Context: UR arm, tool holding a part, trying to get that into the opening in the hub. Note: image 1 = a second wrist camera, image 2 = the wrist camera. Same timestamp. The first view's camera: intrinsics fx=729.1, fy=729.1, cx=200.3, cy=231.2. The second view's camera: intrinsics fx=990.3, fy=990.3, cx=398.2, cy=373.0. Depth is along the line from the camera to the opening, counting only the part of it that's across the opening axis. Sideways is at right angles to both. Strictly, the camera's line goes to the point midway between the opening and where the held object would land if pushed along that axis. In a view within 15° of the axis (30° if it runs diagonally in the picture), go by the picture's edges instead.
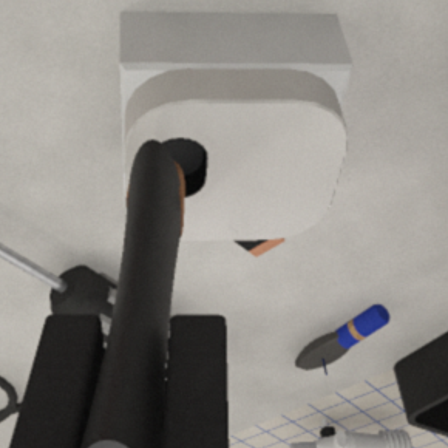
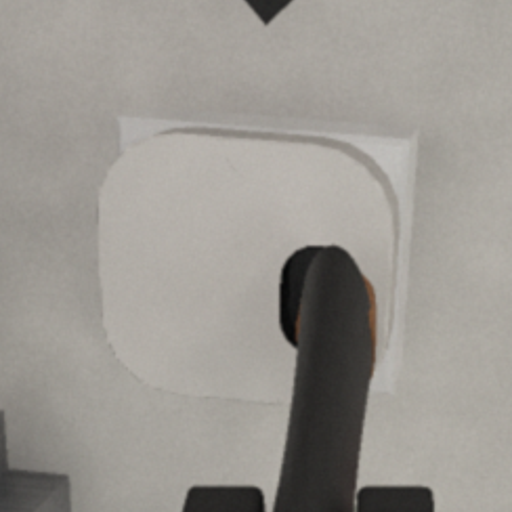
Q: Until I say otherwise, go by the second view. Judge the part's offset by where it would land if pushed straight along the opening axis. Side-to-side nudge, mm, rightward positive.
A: -4 mm
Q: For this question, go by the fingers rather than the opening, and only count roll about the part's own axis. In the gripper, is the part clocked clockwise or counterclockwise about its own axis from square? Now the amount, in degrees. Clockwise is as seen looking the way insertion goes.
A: 0°
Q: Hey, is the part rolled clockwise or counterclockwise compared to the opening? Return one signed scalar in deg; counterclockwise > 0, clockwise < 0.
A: 3
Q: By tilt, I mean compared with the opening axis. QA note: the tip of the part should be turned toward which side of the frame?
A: Right
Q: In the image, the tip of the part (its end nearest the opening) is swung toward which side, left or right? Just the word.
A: left
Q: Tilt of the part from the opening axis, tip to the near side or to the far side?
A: near side
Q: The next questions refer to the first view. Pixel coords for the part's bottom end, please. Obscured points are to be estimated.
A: (158, 189)
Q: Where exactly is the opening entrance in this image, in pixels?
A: (178, 169)
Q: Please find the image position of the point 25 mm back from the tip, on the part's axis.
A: (148, 266)
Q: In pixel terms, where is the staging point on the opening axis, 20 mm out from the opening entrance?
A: (183, 246)
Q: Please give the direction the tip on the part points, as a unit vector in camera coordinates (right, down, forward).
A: [0.02, -0.57, 0.82]
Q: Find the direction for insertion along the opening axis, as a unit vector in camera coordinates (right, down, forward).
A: [-0.07, -0.76, 0.64]
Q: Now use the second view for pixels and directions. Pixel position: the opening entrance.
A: (317, 301)
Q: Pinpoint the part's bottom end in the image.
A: (340, 312)
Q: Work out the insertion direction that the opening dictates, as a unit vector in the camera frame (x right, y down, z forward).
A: [0.10, -0.34, 0.94]
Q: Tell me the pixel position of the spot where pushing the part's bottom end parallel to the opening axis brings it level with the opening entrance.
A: (345, 303)
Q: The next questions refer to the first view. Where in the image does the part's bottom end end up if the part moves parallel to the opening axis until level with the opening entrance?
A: (157, 170)
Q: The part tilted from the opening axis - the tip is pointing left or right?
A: right
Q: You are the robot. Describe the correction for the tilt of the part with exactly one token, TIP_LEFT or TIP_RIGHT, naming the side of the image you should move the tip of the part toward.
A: TIP_LEFT
